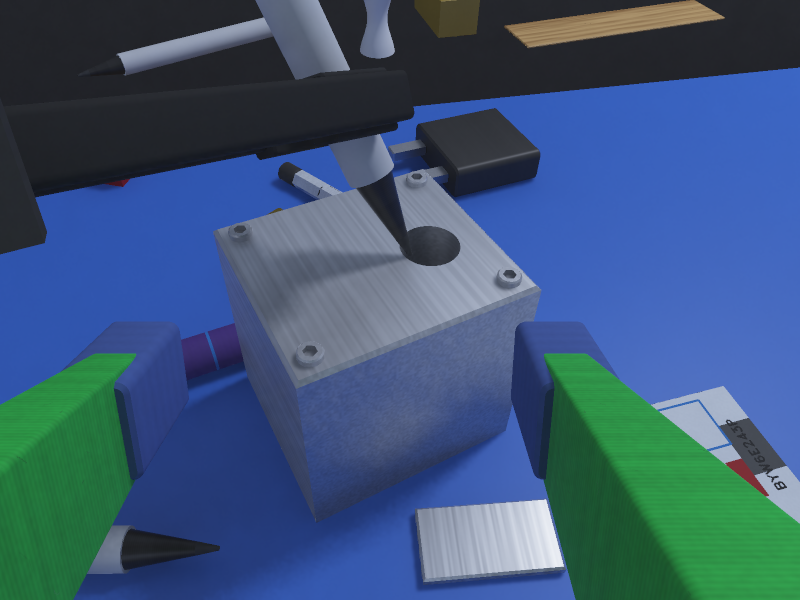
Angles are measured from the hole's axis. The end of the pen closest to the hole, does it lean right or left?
It leans right.

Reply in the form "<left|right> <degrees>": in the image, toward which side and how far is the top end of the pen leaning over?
left 25.9

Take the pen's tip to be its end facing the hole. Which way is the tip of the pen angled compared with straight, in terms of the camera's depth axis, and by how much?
Toward the camera, 12.7°

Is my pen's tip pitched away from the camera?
No.

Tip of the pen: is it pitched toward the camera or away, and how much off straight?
Toward, 12.7°

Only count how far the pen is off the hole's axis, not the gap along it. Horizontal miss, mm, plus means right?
-4.6 mm

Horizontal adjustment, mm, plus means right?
4.6 mm

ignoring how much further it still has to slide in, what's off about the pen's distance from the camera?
it's too close

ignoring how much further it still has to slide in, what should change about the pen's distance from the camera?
make it farther

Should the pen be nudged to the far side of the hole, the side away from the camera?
Yes
